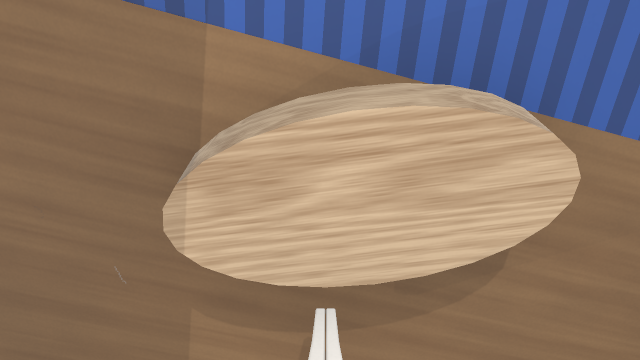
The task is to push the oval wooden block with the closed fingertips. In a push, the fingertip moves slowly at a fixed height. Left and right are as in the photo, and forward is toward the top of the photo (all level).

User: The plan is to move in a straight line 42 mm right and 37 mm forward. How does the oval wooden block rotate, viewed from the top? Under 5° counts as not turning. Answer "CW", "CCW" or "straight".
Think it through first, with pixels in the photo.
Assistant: The push goes from (325, 329) to (493, 219).
In the photo, it goes mostly right.
The center of mass is at (362, 187). Projected to the push's height, it's at (363, 193).
The push's line passes below the center of mass.
Pushing right, below the center of mass, turns it counterclockwise.
Answer: CCW
